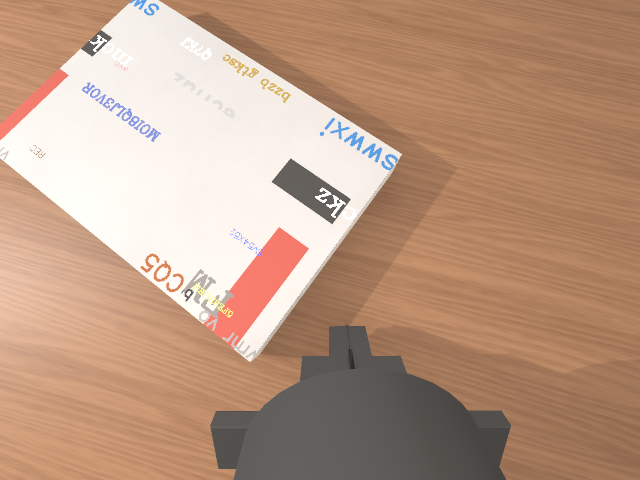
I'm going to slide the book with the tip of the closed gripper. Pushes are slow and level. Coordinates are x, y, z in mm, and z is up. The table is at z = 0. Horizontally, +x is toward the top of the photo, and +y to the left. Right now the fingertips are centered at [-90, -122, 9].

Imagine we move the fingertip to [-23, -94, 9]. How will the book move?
It slides, and turns counterclockwise by about 10° (seen from above).

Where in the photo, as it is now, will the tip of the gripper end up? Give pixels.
[291, 210]

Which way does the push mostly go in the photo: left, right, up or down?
up

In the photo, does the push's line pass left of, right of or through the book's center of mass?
Right of it

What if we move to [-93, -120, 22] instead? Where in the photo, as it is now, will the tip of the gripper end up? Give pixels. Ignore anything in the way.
[345, 357]

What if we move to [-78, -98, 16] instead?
[296, 319]

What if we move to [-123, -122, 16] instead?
[349, 427]

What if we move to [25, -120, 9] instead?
[339, 129]
